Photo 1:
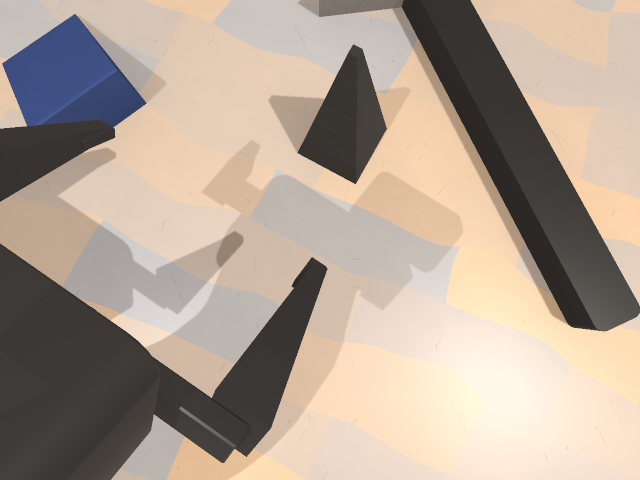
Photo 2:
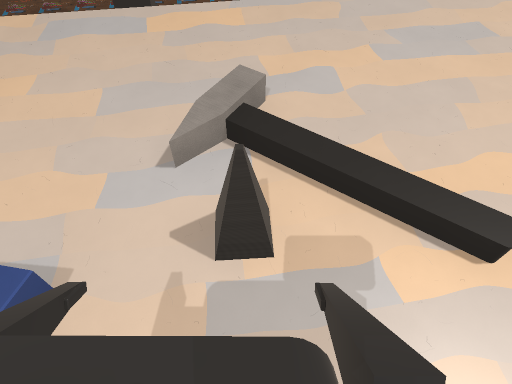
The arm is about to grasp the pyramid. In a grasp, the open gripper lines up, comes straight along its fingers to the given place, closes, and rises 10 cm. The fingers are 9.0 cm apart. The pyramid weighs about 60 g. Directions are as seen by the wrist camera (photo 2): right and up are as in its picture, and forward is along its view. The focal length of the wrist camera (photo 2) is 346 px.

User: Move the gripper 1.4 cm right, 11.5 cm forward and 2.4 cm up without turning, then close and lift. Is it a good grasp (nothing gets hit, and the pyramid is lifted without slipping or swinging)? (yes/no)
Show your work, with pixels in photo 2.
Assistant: Open fingertips: (183, 210) and (307, 211)
Their height above the table: 2.4 cm
Way in: clear.
The fingers overlap it by 2.6 cm from their tips.
Width at the pads: 3.4 cm
Once gripped, the pads press on it about 10° from head-on.
Weight: about 60 g
Center of mass: (242, 214)
The pads can hold that.
Answer: yes

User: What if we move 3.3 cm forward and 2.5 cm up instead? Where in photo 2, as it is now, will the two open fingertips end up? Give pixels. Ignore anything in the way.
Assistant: (120, 217) and (303, 217)

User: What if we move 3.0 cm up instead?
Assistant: (87, 211) and (314, 212)

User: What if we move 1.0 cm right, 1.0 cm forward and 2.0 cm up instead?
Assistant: (122, 232) and (334, 233)

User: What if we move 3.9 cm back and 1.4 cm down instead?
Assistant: (18, 373) and (338, 375)

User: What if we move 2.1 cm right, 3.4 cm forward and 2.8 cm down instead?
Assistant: (163, 323) and (344, 323)

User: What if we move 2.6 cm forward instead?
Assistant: (113, 271) and (305, 272)

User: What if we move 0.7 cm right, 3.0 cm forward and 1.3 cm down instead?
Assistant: (132, 296) and (318, 296)
